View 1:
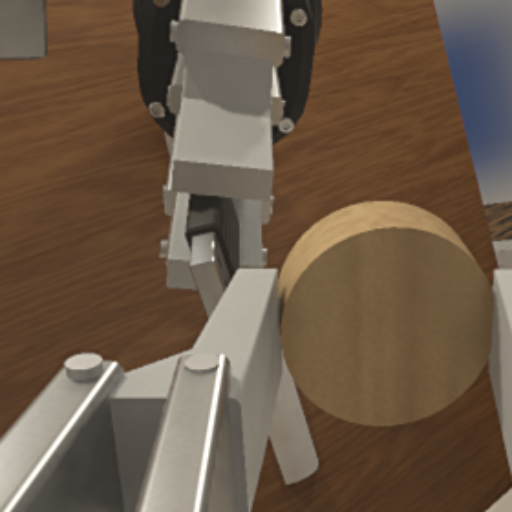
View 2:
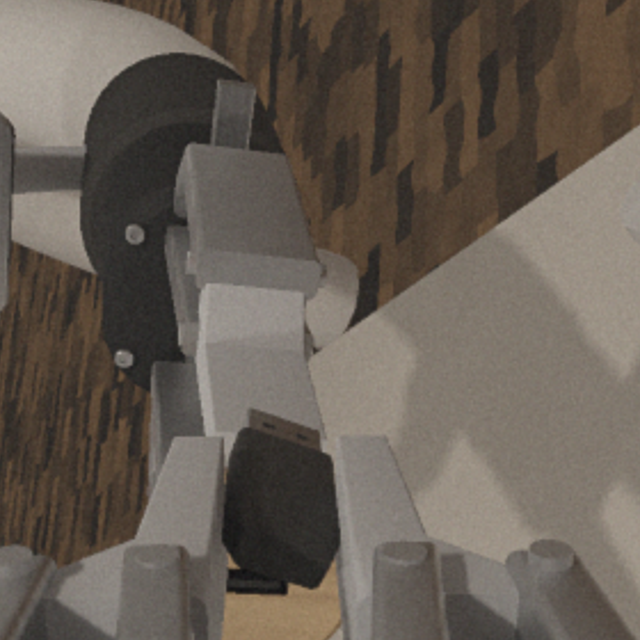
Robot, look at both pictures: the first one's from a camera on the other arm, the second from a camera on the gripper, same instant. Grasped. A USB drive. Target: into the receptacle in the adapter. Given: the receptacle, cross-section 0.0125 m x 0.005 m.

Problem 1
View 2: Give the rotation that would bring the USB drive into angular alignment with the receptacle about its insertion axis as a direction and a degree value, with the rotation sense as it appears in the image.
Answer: anticlockwise 12 deg

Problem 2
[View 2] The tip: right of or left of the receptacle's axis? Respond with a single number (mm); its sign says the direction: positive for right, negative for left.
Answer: +11.8

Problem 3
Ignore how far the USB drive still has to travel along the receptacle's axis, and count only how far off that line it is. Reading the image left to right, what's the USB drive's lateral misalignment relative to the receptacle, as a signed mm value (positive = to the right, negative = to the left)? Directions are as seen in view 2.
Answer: +11.8 mm

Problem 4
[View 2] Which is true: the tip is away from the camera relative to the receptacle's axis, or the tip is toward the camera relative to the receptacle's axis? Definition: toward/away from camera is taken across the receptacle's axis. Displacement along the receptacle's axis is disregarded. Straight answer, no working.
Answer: Toward

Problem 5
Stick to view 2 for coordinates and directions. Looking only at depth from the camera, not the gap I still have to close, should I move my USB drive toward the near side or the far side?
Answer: Toward the far side.

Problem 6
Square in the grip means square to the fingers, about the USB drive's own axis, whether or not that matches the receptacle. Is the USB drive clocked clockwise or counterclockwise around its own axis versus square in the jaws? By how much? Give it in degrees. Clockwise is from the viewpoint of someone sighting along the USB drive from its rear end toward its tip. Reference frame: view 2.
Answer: Clockwise, 20 degrees

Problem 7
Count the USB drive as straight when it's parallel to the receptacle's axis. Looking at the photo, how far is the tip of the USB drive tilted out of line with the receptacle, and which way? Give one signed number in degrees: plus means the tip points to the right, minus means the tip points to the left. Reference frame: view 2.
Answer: 8°
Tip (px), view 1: (210,291)
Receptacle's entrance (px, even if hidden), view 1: (372,292)
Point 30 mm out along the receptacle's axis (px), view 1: (352,238)
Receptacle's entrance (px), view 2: (253,581)
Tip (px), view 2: (280,431)
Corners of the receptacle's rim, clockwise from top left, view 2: (219,566), (291,570), (287,596), (216,592)
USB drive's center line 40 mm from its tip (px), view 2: (281,544)
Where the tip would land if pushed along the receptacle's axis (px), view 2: (276,421)
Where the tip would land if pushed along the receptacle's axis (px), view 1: (210,301)
